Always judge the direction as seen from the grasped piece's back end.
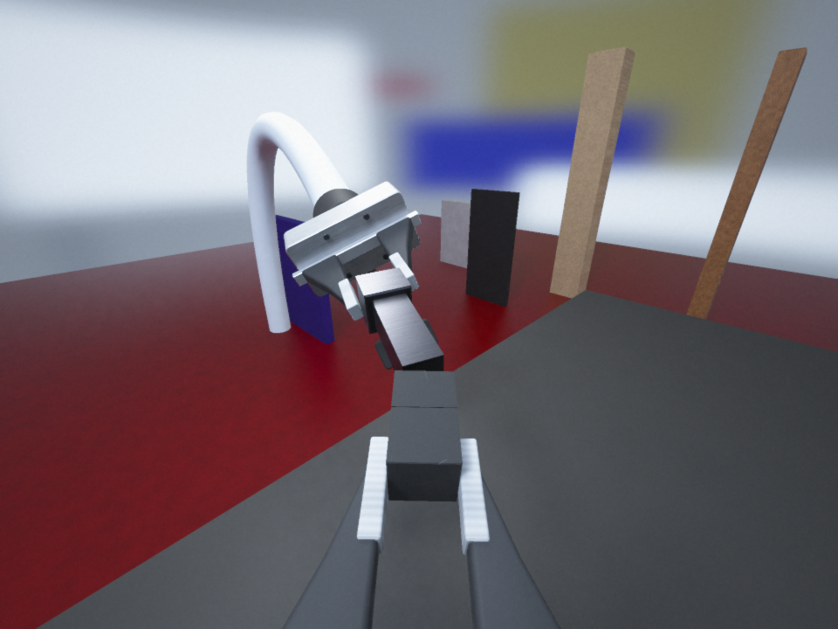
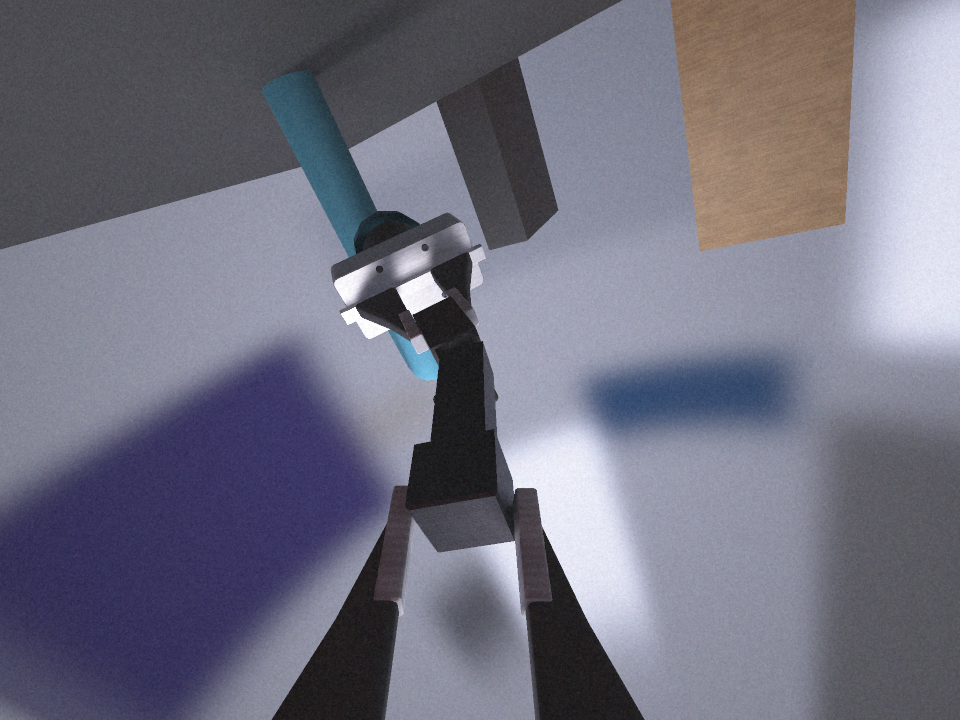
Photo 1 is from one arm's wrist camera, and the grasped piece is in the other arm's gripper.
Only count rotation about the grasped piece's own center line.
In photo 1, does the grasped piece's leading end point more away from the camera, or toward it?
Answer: toward
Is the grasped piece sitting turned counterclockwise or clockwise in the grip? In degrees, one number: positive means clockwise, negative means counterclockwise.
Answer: -18
